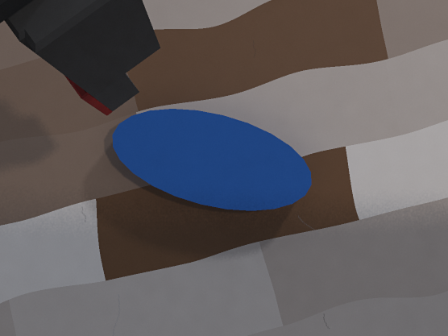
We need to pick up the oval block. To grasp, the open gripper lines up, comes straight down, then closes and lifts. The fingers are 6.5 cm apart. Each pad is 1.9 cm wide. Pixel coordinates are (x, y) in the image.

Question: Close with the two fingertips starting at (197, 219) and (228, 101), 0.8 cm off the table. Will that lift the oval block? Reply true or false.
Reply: true
